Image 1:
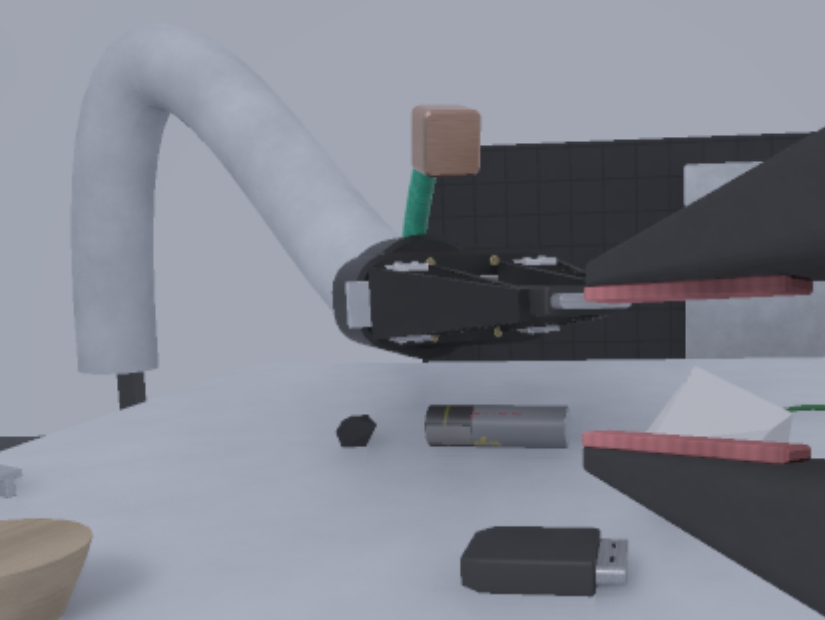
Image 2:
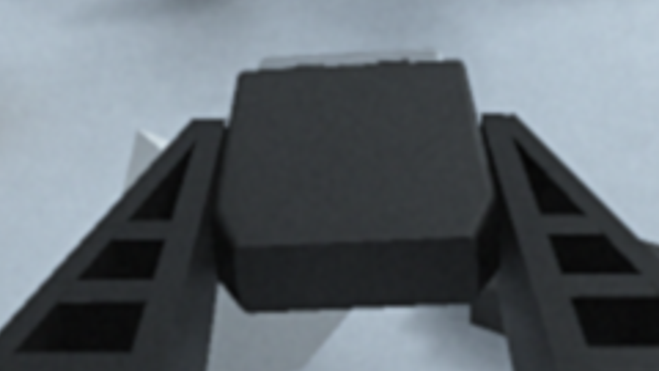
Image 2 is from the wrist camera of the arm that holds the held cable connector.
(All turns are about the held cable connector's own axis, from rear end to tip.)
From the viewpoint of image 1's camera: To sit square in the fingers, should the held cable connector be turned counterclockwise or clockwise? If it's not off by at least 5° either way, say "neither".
neither
